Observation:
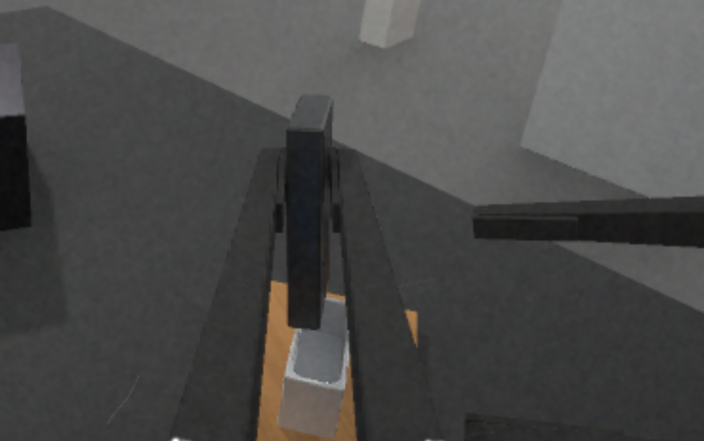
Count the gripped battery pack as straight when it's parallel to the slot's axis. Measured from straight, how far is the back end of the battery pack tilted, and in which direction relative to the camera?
4°, away from the camera

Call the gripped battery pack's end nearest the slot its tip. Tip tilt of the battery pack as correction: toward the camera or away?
As correction, the tip should be tilted 4° away from the camera.

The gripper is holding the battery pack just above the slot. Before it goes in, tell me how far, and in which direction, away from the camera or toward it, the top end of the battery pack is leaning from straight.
4 degrees, away from the camera

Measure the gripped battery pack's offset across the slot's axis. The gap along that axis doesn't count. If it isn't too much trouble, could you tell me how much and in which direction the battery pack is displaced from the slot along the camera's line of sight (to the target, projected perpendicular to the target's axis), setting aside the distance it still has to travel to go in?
10.7 mm away from the camera

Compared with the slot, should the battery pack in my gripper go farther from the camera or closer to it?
It should go closer to the camera.

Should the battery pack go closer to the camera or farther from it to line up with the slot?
Closer

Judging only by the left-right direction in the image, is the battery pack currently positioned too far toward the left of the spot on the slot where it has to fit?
Yes

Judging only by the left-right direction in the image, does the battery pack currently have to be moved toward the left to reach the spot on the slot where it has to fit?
No

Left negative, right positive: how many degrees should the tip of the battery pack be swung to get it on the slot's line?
-7°

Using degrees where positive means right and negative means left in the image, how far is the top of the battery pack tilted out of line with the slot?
-7°

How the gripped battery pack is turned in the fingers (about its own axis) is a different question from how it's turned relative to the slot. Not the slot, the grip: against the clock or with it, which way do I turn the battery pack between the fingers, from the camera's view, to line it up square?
against

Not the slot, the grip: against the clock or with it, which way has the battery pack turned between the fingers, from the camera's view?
with

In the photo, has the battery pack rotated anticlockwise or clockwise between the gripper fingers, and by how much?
It has rotated 8° clockwise between the fingers.
